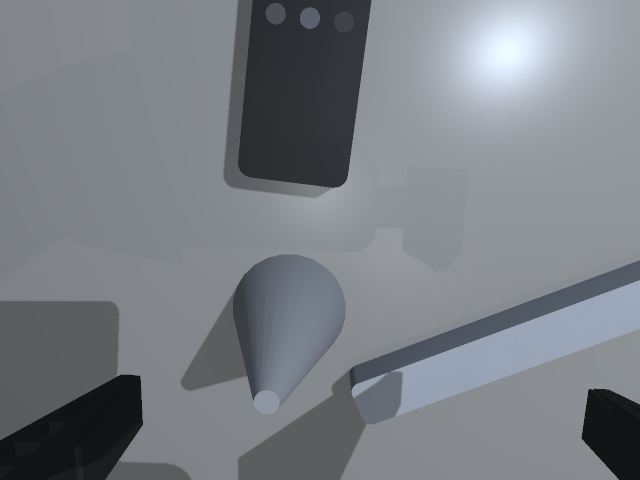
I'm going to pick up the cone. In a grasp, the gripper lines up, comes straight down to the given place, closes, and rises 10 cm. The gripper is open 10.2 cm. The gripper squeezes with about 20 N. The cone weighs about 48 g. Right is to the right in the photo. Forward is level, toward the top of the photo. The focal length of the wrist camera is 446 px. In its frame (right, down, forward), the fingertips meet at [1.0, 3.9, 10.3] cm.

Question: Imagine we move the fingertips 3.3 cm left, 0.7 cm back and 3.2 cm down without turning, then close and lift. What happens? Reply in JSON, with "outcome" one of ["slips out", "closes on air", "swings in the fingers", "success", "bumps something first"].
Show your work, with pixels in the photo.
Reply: Open fingertips: [80, 364] and [413, 374]
Their height above the table: 5.6 cm
Way in: clear.
The fingers overlap it by 1.8 cm from their tips.
Width at the pads: 1.6 cm
Once gripped, the pads press on it about 15° from head-on.
Weight: about 48 g
Center of mass: [284, 328], 0.0 cm horizontally from the middle of where it's gripped
The pads can hold that.
Answer: {"outcome": "success"}
